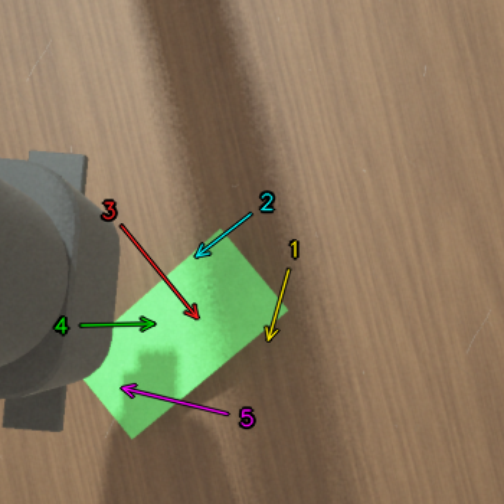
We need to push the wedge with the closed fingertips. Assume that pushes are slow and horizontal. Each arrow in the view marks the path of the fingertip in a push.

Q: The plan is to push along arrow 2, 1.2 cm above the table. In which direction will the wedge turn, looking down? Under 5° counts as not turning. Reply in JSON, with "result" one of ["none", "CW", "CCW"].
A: {"result": "CCW"}

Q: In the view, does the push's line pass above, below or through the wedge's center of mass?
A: Above it

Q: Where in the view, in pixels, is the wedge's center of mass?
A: (197, 319)

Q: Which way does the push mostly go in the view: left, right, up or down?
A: left
